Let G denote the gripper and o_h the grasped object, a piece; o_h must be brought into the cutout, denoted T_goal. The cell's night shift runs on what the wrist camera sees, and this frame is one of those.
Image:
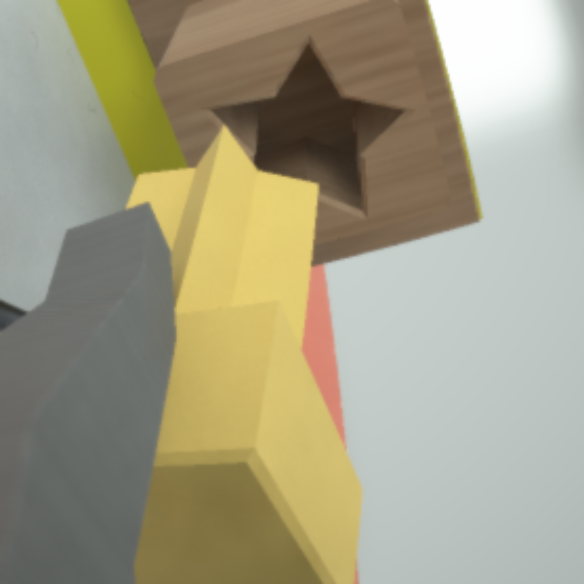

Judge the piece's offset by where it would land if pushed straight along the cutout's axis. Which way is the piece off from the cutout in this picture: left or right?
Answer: left
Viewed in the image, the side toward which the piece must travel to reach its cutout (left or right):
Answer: Right
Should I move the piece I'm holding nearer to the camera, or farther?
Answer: I should move it nearer.
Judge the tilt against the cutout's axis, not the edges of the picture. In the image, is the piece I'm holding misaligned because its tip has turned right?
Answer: Yes
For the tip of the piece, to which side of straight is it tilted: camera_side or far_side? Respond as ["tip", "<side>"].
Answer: ["tip", "camera_side"]
